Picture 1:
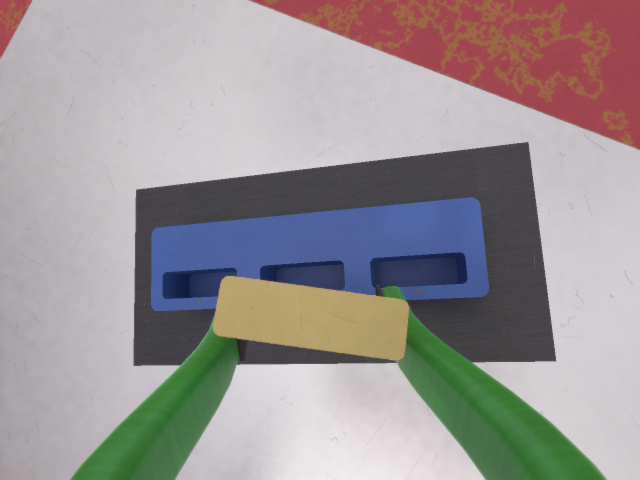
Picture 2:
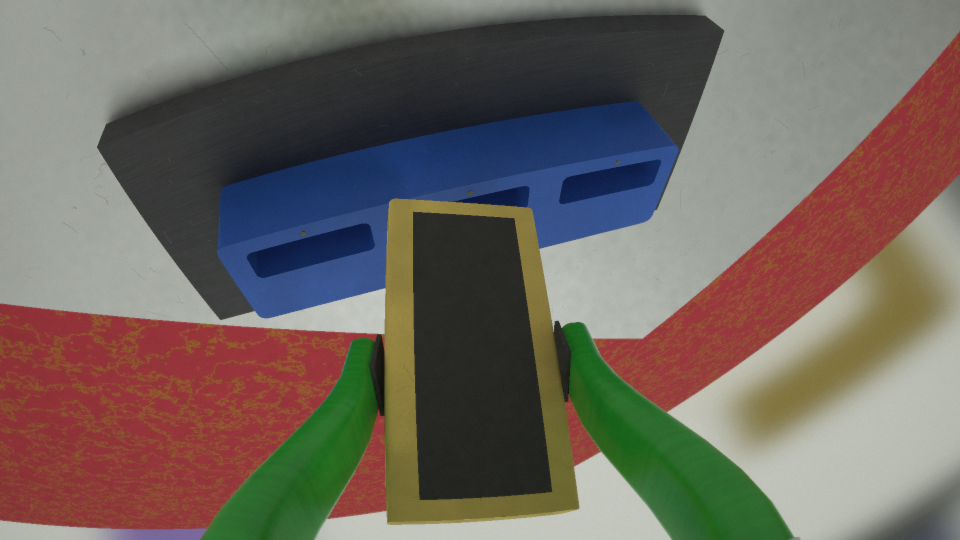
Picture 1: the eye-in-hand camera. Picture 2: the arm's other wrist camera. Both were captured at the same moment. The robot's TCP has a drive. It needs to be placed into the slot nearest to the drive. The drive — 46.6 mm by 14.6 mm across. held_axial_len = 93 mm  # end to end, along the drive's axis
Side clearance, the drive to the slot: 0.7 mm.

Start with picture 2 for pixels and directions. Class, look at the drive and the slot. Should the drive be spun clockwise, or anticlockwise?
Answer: anticlockwise
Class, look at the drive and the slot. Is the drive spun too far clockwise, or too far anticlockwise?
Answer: clockwise
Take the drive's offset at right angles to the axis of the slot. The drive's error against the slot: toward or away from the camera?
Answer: Toward
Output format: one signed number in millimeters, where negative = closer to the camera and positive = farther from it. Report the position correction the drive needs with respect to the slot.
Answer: 20.8
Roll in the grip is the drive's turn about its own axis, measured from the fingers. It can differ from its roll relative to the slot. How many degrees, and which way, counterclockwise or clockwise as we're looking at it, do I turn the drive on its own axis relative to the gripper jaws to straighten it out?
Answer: 12.2 degrees counterclockwise
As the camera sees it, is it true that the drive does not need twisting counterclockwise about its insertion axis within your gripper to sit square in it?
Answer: No
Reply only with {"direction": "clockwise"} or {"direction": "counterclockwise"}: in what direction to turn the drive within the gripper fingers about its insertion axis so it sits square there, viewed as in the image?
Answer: {"direction": "counterclockwise"}
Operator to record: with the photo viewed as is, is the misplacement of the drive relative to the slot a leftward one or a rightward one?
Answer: Leftward
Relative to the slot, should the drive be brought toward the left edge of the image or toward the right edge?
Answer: It should be brought toward the right edge.
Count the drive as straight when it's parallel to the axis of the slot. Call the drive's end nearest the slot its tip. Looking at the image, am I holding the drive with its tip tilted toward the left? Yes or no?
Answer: No
